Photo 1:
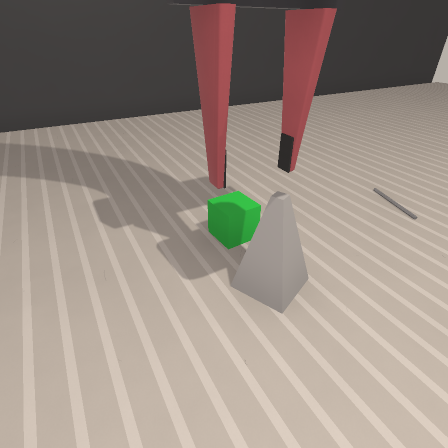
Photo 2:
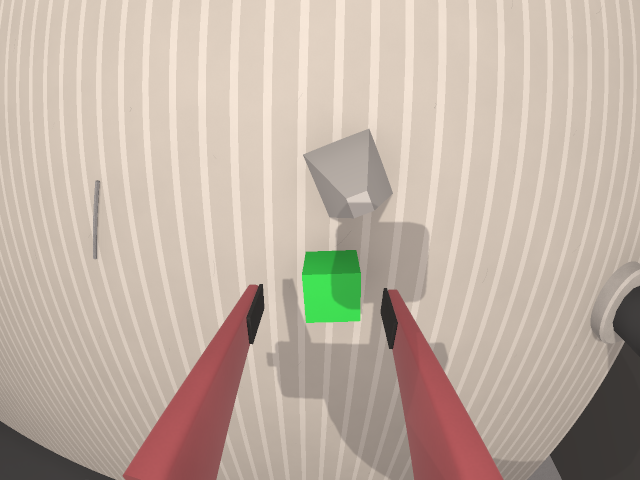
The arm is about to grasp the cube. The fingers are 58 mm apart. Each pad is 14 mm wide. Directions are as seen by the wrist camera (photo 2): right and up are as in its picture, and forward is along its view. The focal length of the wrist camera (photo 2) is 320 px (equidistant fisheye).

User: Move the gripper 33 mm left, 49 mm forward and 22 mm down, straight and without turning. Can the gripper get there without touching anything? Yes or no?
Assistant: No

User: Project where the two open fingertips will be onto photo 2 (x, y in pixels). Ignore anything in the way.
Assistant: (229, 314) and (316, 319)

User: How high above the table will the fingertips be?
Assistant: 28 mm

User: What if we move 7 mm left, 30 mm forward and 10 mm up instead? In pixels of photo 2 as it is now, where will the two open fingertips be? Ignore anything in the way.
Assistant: (260, 270) and (359, 274)

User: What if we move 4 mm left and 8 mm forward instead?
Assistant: (258, 293) and (371, 297)
